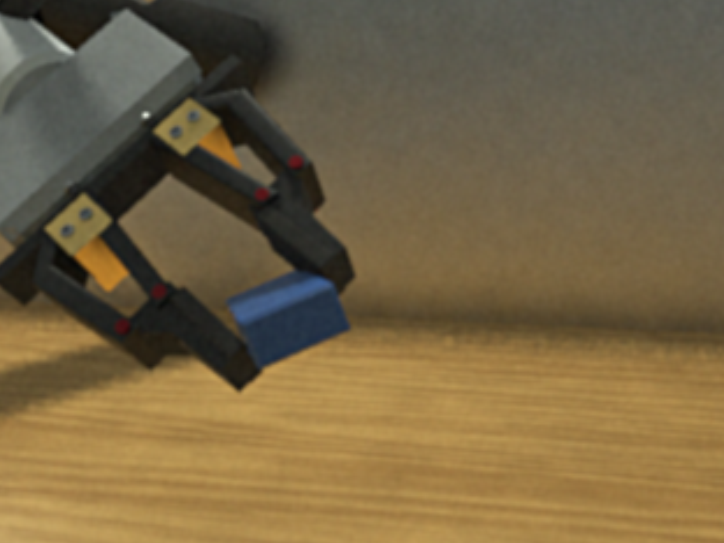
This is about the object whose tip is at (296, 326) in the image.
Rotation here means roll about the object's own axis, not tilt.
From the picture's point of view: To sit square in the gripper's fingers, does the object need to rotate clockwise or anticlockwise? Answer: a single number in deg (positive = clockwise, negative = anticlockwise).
-20
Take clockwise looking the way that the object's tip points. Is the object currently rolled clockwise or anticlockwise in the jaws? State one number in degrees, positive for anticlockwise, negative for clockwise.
20
